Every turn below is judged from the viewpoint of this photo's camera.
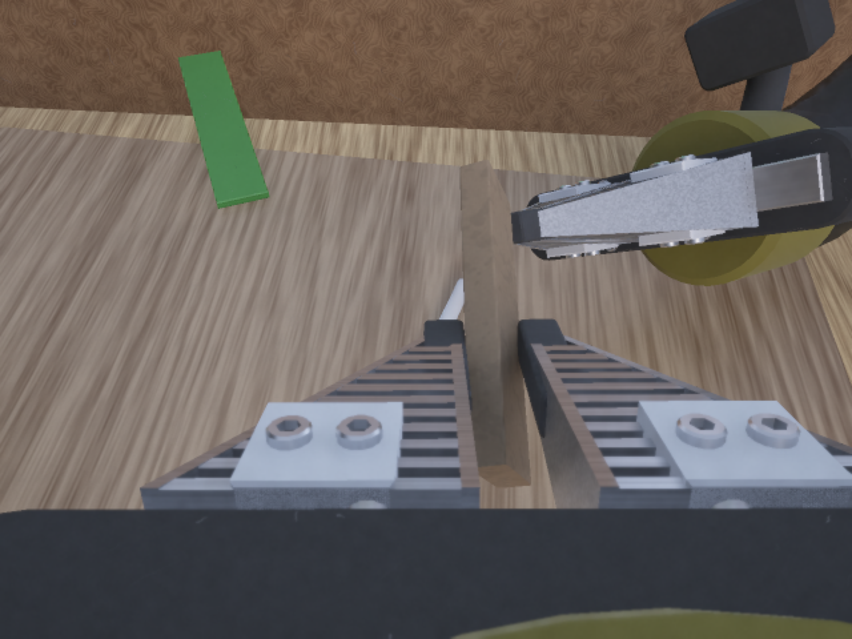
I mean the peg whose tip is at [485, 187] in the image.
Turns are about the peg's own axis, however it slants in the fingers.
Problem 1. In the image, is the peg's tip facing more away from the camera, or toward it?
Away
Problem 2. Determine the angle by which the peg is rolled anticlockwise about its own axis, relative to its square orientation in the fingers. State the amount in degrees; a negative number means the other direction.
21
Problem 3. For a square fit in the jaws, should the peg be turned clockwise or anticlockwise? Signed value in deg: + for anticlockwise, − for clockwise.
-21
